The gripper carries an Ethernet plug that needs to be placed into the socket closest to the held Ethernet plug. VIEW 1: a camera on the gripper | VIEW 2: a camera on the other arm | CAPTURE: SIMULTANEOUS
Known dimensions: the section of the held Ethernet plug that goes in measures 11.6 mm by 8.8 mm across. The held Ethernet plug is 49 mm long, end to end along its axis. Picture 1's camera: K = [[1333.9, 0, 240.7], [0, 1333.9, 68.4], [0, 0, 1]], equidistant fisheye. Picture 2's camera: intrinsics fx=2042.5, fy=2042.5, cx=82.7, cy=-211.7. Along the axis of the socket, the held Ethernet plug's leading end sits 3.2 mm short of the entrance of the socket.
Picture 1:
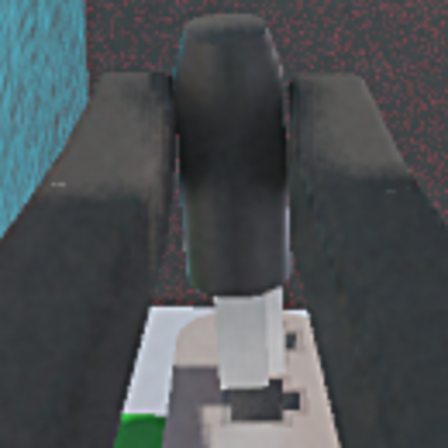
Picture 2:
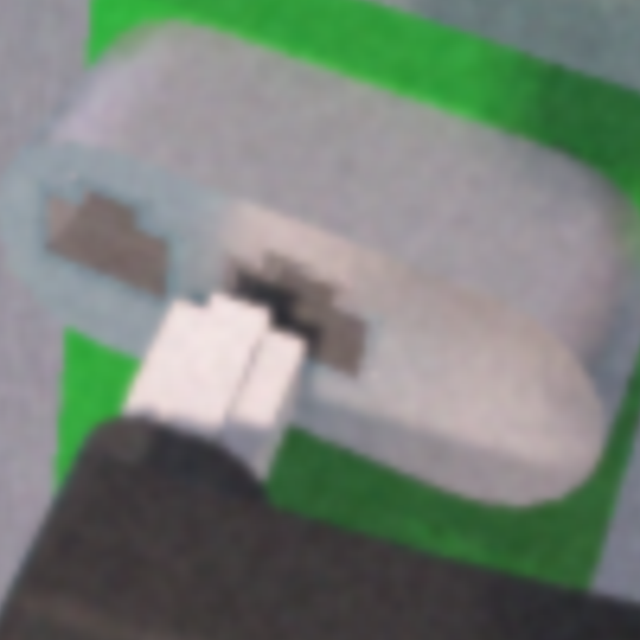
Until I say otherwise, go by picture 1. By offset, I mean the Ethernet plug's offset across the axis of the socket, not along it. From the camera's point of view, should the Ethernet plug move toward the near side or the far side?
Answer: Toward the near side.
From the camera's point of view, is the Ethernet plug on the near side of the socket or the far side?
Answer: The far side.
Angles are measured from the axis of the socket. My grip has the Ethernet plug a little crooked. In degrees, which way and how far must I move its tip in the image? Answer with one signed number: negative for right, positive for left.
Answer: 4°
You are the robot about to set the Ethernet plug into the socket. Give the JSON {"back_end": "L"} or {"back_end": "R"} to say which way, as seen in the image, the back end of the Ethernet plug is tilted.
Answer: {"back_end": "L"}
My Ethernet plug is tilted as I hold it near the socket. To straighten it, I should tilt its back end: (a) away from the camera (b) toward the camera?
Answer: a
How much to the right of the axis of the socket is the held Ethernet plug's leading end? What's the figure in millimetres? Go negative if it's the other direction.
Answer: -1.8
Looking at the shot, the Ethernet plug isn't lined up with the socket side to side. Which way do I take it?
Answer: Right
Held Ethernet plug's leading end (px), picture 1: (244, 365)
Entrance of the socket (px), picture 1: (257, 400)
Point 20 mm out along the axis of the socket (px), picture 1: (260, 266)
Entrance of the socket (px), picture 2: (298, 323)
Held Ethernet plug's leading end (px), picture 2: (238, 344)
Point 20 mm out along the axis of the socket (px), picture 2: (203, 486)
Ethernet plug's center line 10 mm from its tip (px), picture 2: (199, 432)
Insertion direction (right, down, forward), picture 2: [0.45, -0.44, 0.78]
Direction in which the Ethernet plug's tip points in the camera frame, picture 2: [0.38, -0.52, 0.77]
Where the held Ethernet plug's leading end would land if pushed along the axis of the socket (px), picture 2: (252, 321)
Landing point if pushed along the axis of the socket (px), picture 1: (244, 386)
